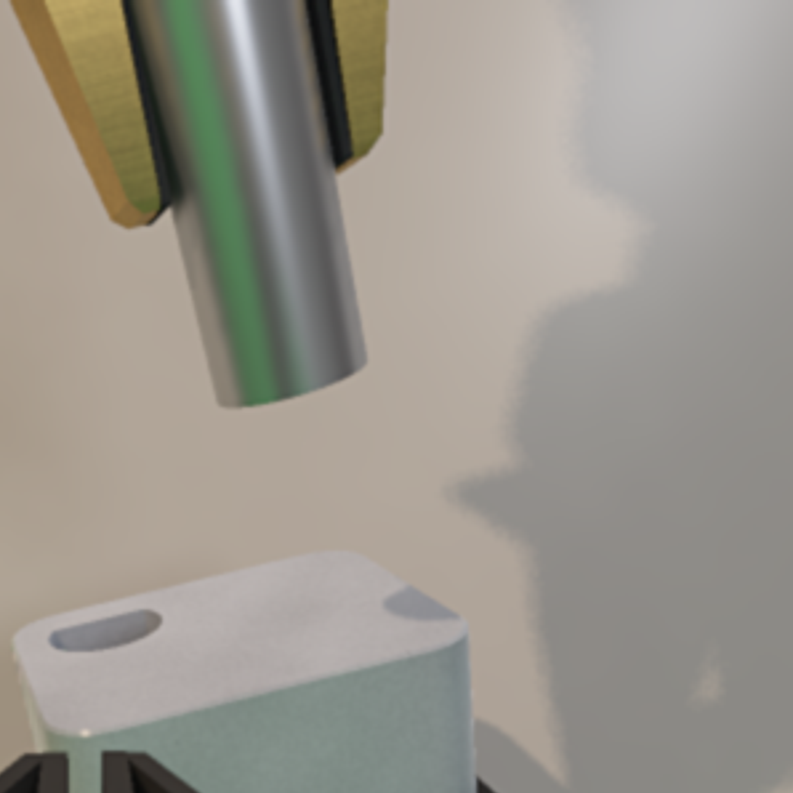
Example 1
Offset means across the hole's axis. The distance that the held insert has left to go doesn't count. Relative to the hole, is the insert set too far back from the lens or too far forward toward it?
Too far forward toward the lens, 31.4 mm.
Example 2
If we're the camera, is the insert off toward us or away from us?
toward us
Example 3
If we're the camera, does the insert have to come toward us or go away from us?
away from us
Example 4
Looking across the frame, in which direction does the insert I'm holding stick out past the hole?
To the right.
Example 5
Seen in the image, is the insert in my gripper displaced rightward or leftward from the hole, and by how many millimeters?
Rightward, 32.2 mm
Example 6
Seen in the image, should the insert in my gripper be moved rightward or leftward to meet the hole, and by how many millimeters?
Leftward, 32.2 mm
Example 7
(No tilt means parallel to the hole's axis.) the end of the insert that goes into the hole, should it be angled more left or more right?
left
